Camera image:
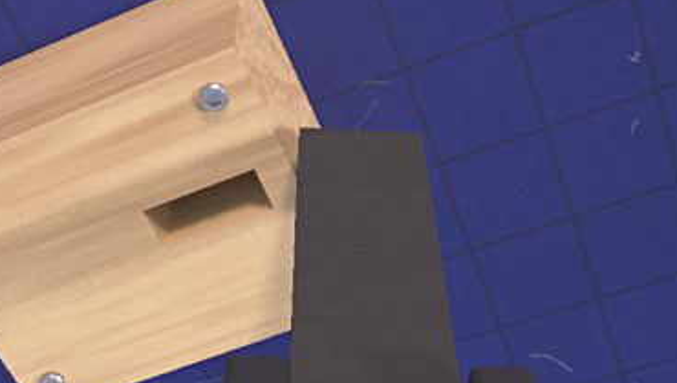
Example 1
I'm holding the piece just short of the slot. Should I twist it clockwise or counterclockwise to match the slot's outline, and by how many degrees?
Counterclockwise, 26 degrees.
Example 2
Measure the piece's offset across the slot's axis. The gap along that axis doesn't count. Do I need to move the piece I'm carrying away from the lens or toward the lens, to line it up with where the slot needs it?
I need to move it away from the lens.
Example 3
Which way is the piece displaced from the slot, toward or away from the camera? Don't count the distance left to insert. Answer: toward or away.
toward
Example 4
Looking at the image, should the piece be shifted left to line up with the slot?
Yes
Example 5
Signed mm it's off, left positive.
-21 mm
